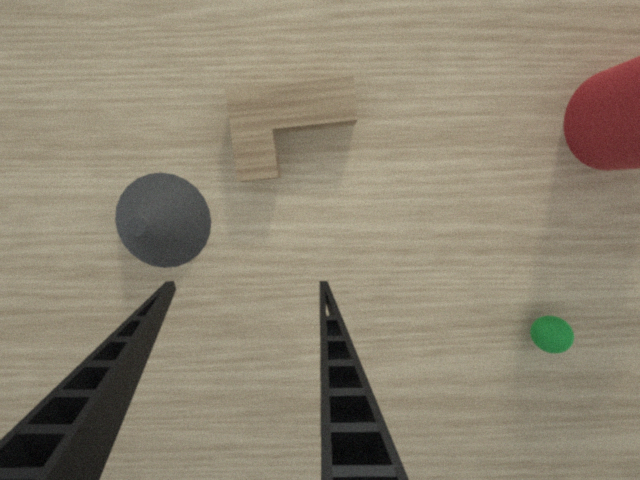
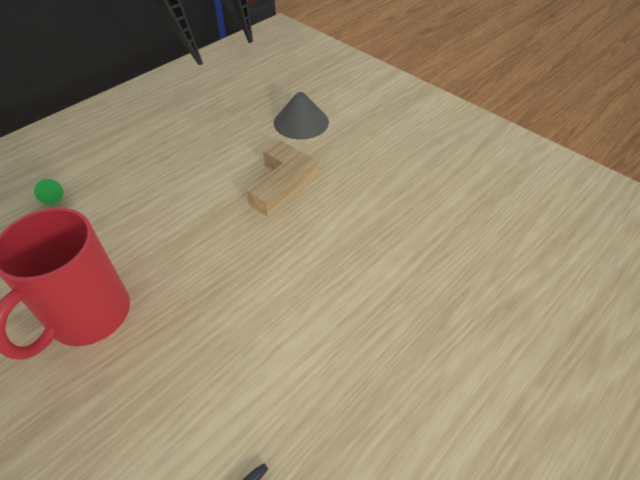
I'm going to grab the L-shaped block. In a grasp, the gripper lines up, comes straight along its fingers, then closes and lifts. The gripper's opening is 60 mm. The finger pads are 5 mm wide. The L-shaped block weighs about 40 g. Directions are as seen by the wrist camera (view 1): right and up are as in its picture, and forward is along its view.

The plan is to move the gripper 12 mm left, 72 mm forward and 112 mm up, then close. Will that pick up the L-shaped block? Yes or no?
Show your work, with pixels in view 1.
Open fingertips: (202, 88) and (299, 88)
Their height above the table: 32 mm
Way in: clear.
Between the pads: nothing. They close 11 mm short of it.
Answer: No

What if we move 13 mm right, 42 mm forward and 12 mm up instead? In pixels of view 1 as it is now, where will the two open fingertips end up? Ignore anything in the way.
(231, 253) and (343, 252)

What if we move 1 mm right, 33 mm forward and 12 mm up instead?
(204, 252) and (321, 252)
